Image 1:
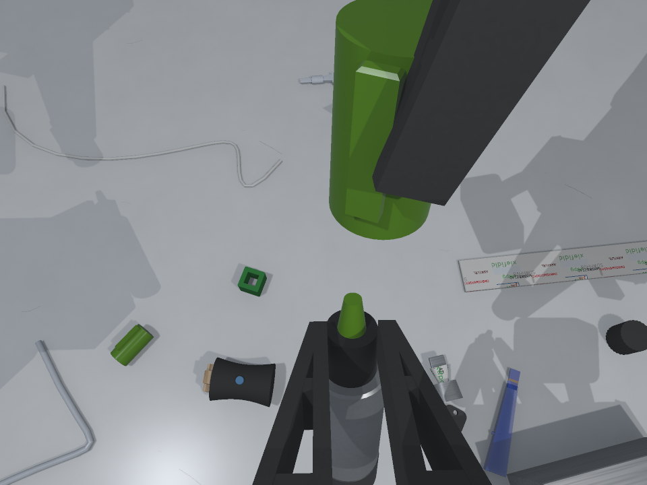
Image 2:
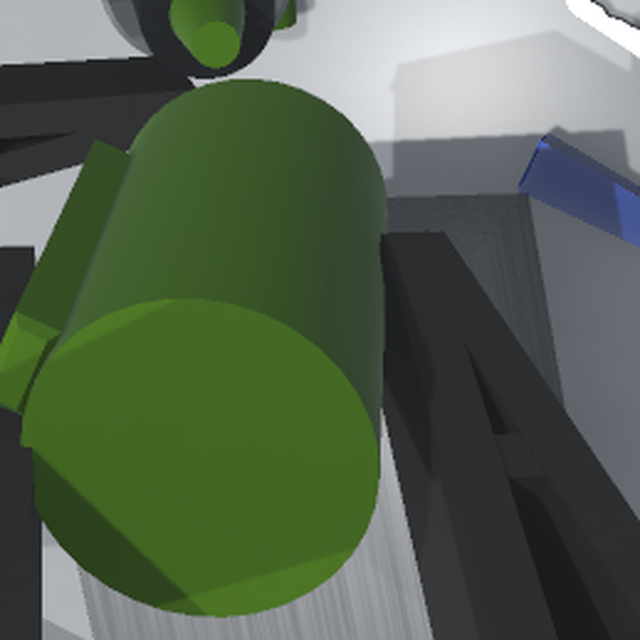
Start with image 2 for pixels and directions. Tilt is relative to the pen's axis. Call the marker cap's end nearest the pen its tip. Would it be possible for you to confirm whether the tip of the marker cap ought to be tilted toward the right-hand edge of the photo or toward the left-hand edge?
It ought to be tilted toward the left-hand edge.
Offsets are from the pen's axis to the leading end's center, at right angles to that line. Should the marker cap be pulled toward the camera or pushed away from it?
pulled
